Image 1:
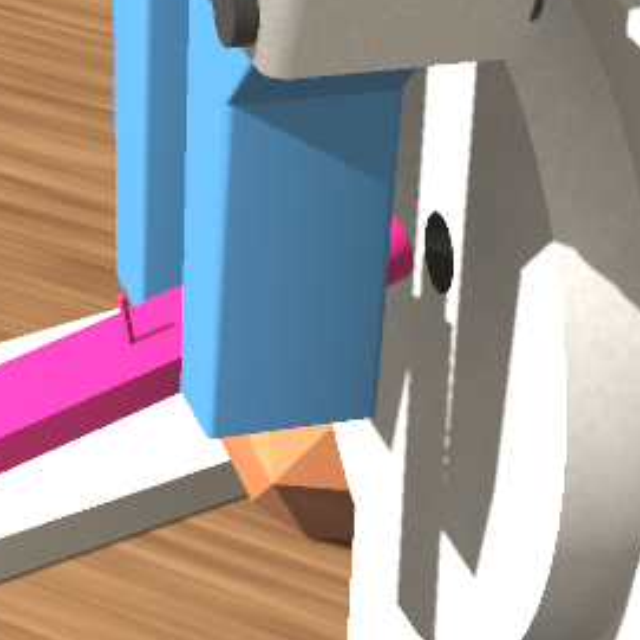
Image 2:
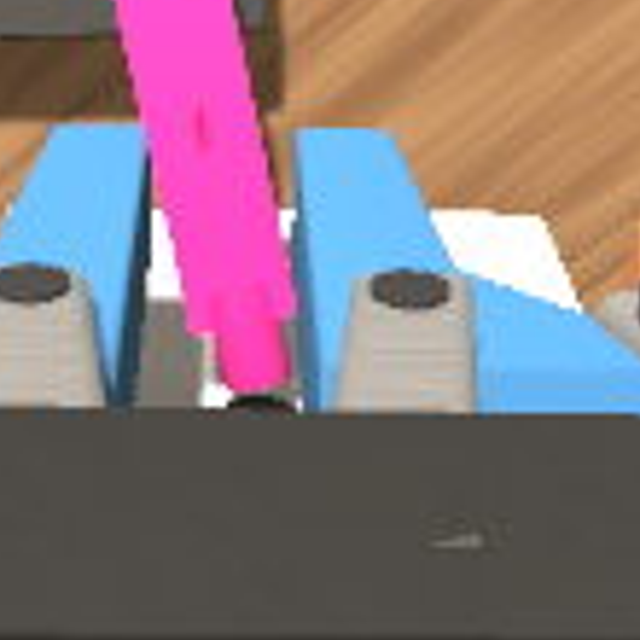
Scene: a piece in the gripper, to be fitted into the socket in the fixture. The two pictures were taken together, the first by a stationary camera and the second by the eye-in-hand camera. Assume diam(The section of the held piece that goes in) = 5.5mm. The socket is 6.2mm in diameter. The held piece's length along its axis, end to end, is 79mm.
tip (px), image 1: (394, 243)
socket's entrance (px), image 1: (438, 252)
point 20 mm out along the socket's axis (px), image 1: (181, 280)
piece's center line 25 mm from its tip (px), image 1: (99, 374)
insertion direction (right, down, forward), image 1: [0.95, -0.08, 0.30]
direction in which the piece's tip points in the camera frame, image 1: [0.85, -0.34, 0.41]
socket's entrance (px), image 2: (258, 414)
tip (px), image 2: (258, 379)
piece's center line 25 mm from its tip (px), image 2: (188, 63)
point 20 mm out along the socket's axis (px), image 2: (264, 177)
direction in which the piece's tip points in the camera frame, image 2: [0.21, 0.96, 0.20]
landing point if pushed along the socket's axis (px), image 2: (257, 421)
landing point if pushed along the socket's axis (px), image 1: (440, 238)
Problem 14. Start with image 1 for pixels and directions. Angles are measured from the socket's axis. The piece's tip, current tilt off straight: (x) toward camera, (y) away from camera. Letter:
y
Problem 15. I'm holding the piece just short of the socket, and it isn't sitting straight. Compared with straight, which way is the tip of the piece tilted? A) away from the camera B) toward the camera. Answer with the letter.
A
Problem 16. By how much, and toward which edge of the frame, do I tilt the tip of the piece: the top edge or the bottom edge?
16° toward the bottom edge
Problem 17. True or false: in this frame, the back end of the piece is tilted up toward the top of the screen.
False
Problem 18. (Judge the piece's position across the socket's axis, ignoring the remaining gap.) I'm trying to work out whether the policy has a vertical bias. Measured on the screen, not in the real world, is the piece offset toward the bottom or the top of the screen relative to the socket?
Top
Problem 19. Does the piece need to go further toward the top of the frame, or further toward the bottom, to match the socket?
Further toward the bottom
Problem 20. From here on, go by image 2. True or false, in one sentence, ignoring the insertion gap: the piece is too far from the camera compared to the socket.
False, it is not too far from the camera.
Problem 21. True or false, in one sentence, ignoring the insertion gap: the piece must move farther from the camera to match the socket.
True, it must move farther from the camera.
